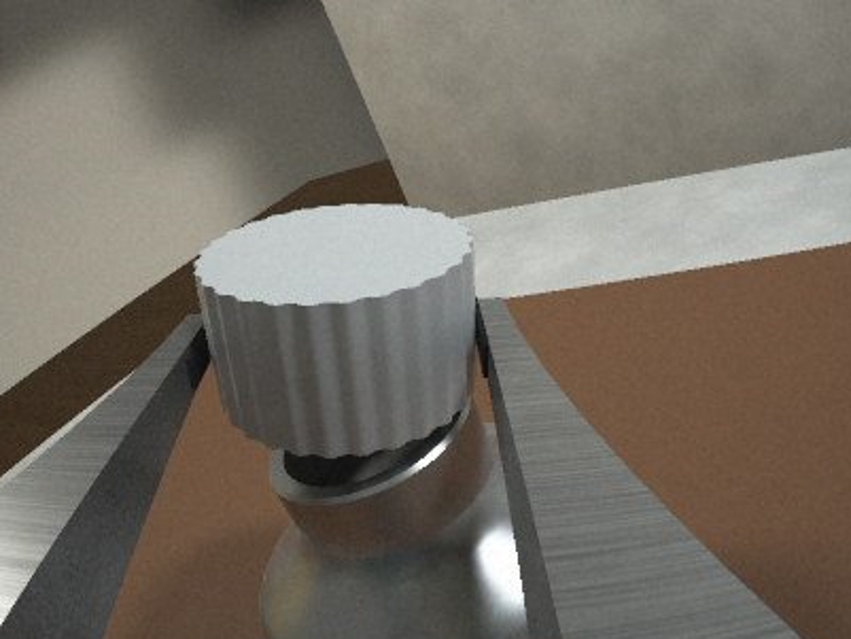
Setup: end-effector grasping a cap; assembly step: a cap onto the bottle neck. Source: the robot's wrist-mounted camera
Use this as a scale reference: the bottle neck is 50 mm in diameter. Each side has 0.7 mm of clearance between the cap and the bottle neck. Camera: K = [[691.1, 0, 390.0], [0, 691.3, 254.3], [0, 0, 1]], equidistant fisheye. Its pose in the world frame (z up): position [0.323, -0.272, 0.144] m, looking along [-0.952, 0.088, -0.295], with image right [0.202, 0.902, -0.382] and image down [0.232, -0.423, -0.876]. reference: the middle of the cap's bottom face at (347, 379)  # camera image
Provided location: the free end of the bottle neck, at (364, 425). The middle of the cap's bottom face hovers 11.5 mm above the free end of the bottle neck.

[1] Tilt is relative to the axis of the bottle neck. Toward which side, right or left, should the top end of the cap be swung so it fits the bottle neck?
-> left
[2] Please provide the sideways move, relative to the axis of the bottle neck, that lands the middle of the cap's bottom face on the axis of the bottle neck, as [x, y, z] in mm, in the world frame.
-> [1.9, -1.3, 0.0]
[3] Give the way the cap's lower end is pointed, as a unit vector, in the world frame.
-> [-0.11, -0.30, -0.95]
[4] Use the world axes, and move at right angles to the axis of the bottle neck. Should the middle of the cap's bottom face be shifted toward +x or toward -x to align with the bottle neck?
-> +x
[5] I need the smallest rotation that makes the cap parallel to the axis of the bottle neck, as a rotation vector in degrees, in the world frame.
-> [17, -6, 0]
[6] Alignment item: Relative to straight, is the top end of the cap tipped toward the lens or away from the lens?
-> The top end is tipped 7.6° toward the lens.
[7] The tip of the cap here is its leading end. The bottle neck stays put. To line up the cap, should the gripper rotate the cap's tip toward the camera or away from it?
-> Rotate the tip 7.6° toward the camera.
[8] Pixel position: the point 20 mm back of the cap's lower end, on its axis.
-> (338, 297)
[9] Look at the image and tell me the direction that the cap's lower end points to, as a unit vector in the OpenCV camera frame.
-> [0.07, 0.93, 0.36]
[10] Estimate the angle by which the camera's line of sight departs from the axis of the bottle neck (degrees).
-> 60.9
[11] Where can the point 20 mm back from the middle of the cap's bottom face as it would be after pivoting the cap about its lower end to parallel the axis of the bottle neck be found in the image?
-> (309, 302)
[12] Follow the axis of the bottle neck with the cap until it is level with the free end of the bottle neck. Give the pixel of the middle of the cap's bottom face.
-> (368, 419)
